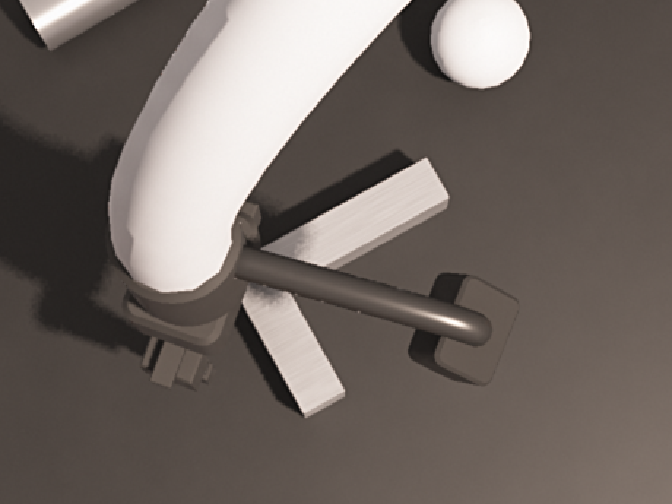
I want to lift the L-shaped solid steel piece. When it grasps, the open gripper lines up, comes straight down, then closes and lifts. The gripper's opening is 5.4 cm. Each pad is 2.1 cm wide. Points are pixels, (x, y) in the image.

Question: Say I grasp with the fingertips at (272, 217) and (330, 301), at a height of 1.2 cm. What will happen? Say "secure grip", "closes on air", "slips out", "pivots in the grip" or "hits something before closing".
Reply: secure grip
